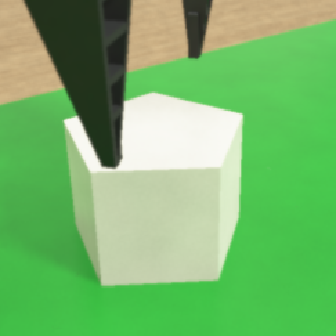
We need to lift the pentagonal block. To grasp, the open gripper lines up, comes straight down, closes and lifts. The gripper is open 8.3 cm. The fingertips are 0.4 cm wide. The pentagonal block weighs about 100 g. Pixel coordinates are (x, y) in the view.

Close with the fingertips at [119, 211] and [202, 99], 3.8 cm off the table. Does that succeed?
Yes
